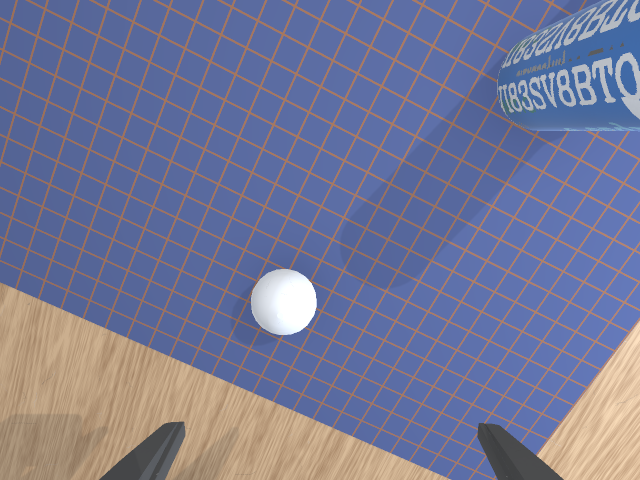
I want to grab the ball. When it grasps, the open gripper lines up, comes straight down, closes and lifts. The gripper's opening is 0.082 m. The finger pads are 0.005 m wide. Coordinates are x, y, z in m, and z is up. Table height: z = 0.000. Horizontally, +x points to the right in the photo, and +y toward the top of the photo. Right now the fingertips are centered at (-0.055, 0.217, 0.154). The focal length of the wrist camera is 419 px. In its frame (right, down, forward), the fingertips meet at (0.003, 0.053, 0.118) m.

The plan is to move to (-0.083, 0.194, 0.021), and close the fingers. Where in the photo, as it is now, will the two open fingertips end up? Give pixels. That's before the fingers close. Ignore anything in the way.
(216, 308) and (352, 308)

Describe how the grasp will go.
It's held firmly, and lifts cleanly.

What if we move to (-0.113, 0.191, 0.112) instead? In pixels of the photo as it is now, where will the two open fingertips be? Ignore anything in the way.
(80, 409) and (286, 410)

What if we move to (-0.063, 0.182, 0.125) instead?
(199, 455) and (421, 457)
